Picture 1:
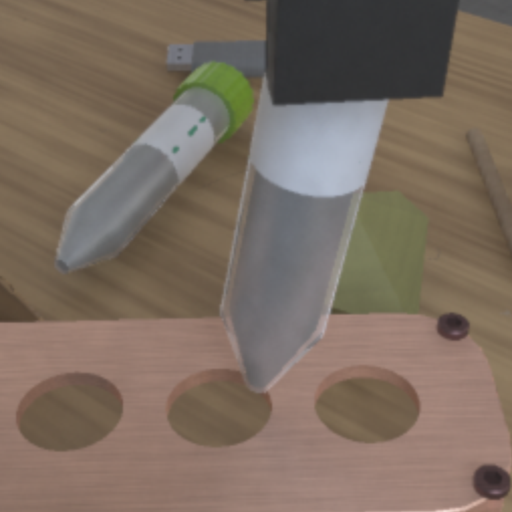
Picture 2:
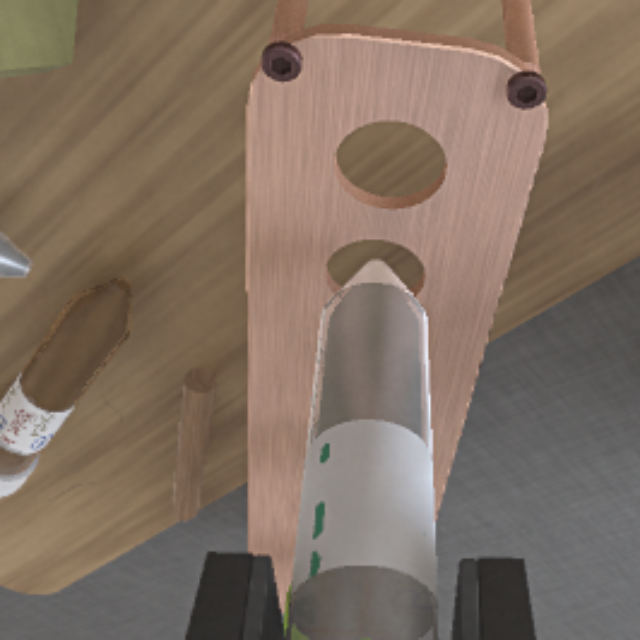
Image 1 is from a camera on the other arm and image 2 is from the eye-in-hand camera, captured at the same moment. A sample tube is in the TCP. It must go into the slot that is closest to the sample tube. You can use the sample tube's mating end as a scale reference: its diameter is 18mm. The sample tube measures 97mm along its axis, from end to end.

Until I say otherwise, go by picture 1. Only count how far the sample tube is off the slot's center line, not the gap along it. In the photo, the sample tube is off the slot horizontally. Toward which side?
The right side
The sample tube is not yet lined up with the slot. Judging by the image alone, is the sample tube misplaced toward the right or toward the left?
Toward the right
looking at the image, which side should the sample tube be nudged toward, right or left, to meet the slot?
left
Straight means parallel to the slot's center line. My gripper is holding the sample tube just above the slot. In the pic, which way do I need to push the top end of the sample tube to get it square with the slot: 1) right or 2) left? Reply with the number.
2
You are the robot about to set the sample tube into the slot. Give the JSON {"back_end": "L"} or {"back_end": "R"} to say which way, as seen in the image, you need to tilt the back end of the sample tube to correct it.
{"back_end": "L"}
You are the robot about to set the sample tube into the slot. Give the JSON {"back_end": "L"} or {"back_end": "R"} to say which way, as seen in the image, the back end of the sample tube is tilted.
{"back_end": "R"}
